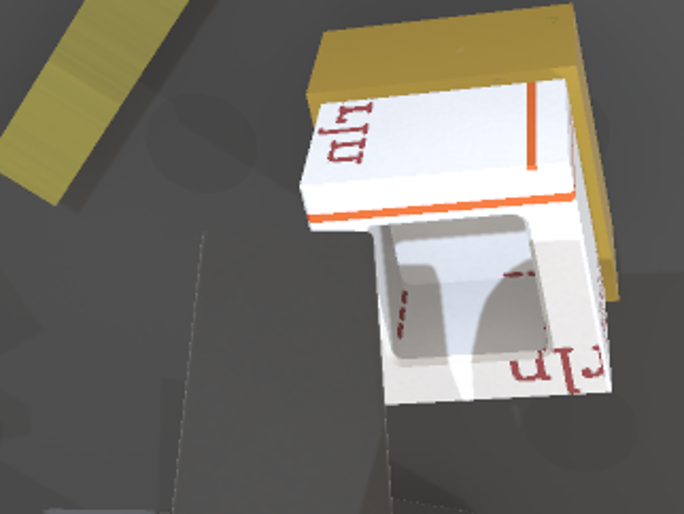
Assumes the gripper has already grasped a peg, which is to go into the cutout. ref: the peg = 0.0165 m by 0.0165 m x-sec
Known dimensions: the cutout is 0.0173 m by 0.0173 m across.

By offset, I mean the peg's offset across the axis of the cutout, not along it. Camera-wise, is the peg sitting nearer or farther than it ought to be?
nearer
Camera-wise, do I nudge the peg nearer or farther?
farther
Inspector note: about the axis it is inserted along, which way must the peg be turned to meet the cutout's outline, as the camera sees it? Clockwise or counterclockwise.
counterclockwise
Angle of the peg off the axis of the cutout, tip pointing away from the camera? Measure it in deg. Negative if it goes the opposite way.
-0.9
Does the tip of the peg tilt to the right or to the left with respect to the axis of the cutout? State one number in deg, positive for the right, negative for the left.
-9.2
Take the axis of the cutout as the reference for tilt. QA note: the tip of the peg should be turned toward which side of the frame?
Right
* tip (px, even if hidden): (287, 292)
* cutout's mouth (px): (456, 292)
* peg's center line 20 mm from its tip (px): (283, 466)
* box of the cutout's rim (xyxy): [362, 216, 550, 363]
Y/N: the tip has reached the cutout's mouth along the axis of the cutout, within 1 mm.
no
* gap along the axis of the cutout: 13 mm
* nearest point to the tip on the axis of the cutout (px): (449, 384)
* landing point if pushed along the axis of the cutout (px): (307, 207)
